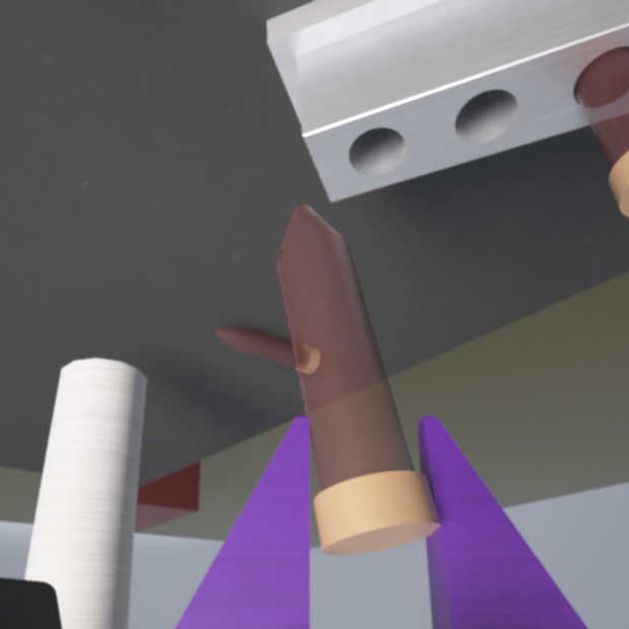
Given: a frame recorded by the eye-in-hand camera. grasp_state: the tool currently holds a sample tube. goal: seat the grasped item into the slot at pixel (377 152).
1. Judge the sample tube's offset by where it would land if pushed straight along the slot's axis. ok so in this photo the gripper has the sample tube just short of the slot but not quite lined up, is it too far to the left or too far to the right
too far to the left
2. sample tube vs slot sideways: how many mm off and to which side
28 mm, left
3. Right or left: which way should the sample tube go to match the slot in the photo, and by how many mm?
Right, 28 mm
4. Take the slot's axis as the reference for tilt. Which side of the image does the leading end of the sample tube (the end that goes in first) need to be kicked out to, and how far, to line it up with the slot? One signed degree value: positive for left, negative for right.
-7°
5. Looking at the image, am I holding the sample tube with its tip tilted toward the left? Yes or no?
Yes
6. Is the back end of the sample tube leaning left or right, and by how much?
Right, 7°
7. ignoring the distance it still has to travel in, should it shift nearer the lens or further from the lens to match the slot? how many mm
further from the lens, 32 mm
